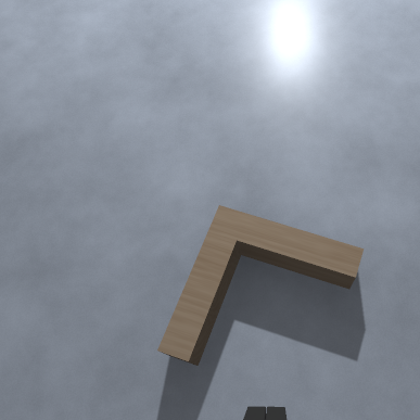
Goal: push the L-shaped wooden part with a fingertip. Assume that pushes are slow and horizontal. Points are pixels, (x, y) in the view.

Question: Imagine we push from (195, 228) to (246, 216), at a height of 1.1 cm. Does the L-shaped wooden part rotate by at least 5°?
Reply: Yes.

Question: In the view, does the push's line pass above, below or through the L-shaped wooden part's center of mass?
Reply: Above it

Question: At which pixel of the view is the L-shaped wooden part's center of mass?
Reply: (249, 269)
